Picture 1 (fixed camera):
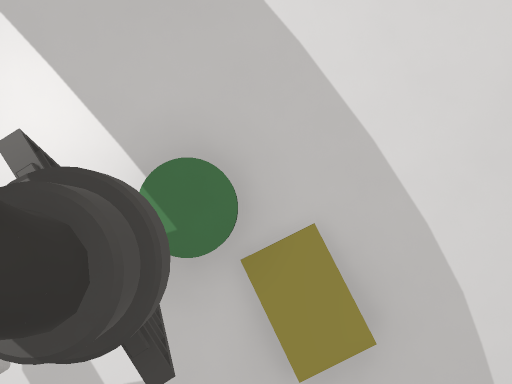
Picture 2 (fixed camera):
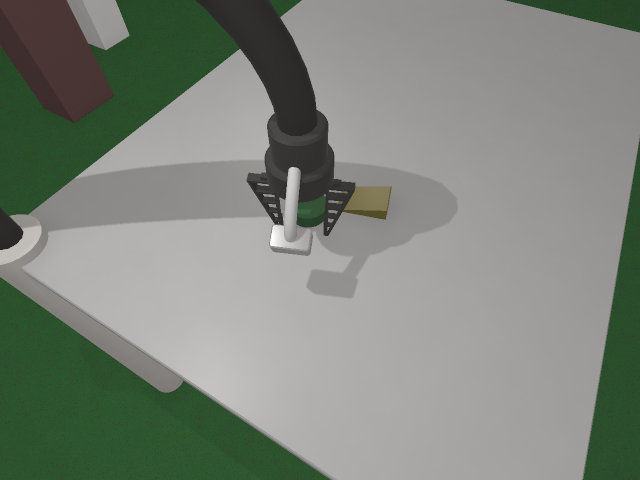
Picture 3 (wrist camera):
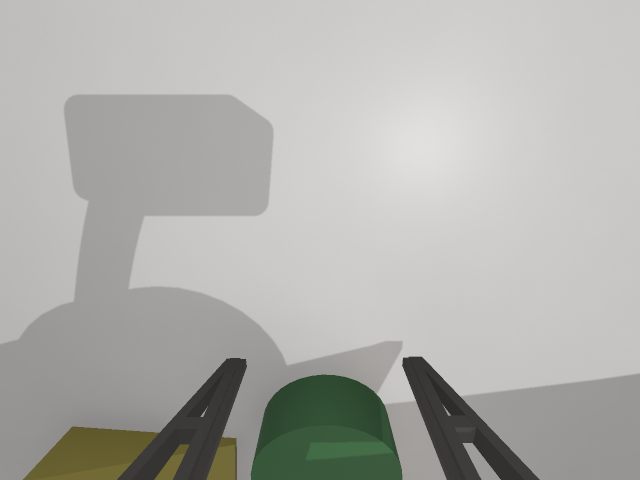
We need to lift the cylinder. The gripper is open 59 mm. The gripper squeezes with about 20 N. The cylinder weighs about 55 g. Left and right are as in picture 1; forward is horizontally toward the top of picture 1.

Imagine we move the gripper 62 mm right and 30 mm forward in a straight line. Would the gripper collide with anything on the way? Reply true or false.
true
